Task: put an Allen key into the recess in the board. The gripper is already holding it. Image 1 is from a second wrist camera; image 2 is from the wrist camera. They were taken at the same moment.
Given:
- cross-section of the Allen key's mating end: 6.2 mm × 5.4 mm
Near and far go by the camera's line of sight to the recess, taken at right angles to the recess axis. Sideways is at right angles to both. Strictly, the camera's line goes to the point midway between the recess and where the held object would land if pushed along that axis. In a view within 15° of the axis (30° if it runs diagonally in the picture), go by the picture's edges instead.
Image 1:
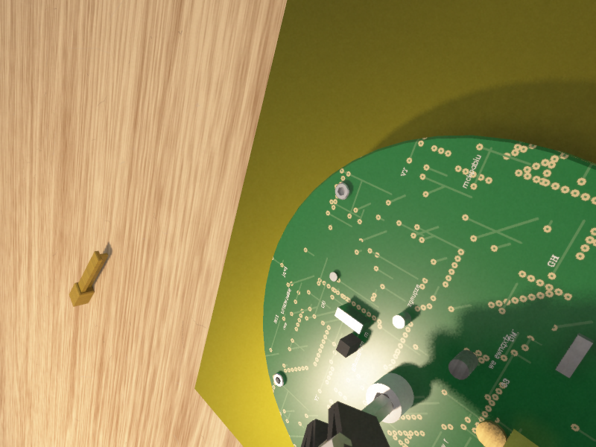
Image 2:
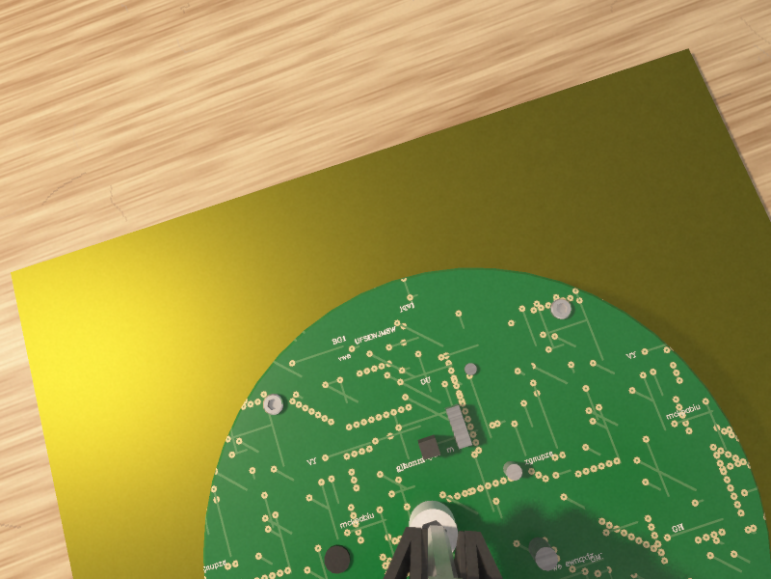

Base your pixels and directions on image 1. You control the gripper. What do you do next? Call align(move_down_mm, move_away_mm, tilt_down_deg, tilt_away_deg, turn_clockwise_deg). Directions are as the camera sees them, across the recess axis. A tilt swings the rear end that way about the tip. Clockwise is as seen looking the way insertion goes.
align(-0.4, 0.6, 0, 0, -21)
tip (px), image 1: (384, 403)
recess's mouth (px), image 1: (383, 403)
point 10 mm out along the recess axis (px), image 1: (365, 418)
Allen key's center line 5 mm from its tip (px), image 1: (376, 410)
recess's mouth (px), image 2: (433, 534)
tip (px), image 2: (436, 536)
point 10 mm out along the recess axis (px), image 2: (435, 548)
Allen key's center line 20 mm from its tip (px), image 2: (440, 567)
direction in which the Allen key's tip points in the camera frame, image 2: [0.05, 0.16, 0.99]
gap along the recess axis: 0.01 cm
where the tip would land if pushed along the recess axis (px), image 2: (436, 536)
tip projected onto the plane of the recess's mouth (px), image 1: (385, 403)
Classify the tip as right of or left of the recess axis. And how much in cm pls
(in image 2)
right, 0.06 cm
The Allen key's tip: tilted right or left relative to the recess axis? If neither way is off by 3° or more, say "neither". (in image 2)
neither
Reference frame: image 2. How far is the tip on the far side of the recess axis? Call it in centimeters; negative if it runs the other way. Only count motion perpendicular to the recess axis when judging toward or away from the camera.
+0.05
